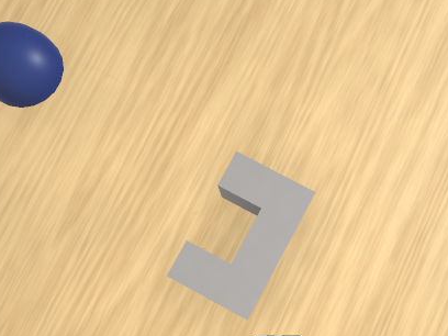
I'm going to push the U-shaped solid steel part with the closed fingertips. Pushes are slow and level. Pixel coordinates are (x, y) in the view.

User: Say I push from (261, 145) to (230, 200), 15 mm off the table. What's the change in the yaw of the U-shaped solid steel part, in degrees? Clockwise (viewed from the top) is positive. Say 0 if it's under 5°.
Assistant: -24

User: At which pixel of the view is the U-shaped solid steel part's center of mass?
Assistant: (247, 239)
